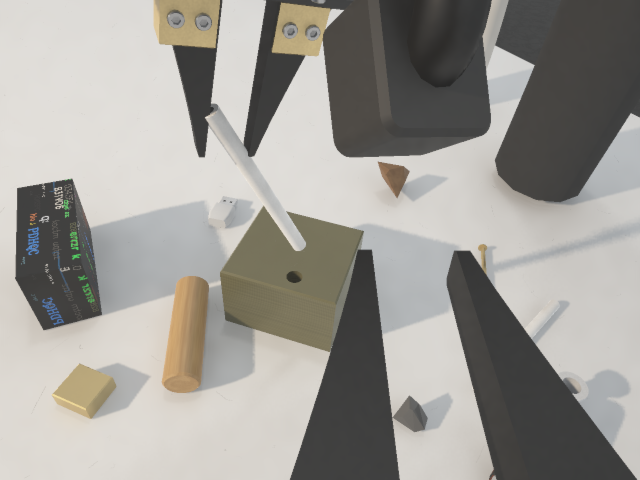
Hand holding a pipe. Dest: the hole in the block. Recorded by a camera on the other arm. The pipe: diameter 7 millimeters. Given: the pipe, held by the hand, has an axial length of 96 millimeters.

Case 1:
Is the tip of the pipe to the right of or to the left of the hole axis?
Right
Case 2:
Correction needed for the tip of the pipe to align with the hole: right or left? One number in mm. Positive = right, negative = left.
-2.0
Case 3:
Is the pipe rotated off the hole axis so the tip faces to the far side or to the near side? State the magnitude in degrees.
14.8° to the far side
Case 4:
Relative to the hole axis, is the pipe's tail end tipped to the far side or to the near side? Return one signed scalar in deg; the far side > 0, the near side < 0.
-14.8
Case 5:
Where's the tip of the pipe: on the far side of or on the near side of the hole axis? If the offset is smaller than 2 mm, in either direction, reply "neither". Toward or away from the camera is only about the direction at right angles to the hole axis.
Near side
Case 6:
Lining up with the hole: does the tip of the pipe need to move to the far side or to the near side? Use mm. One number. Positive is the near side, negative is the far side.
-5.6
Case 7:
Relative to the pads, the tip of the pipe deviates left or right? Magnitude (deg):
34.1° right
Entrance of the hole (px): [294, 276]
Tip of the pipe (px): [299, 245]
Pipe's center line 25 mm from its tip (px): [282, 218]
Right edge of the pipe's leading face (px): [305, 244]
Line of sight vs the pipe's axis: 36.8°
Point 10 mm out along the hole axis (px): [294, 264]
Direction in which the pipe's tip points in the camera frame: [0.30, 0.51, 0.81]
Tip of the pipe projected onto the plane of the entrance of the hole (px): [297, 284]
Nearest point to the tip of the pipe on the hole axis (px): [295, 237]
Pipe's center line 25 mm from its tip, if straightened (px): [301, 207]
